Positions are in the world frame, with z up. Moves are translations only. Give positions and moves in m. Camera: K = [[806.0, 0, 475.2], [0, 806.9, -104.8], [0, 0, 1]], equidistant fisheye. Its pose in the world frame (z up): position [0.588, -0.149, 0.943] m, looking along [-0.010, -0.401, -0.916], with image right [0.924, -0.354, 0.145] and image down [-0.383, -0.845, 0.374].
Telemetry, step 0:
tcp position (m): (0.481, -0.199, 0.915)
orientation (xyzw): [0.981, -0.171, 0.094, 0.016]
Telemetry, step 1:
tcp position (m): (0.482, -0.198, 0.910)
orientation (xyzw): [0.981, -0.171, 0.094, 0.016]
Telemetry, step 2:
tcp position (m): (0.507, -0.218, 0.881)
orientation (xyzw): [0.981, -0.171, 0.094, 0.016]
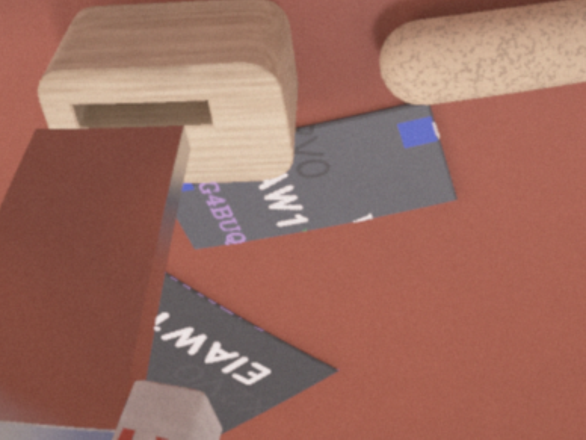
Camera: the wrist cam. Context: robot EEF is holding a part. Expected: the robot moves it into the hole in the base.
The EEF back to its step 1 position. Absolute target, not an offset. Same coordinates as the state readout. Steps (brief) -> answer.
Now at (0.507, -0.218, 0.881)
Move by (-0.025, 0.020, 0.029)
x: 0.507 - 0.025 = 0.482
y: -0.218 + 0.020 = -0.198
z: 0.881 + 0.029 = 0.910
So: (0.482, -0.198, 0.910)
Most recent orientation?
[0.981, -0.171, 0.094, 0.016]
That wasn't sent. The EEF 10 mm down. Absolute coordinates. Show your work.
Now at (0.507, -0.218, 0.881)
Move by (0.000, 0.000, -0.010)
x: 0.507 + 0.000 = 0.507
y: -0.218 + 0.000 = -0.218
z: 0.881 - 0.010 = 0.871
So: (0.507, -0.218, 0.871)
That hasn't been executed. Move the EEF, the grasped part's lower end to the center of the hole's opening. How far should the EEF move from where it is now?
(-0.004, -0.009, -0.020)
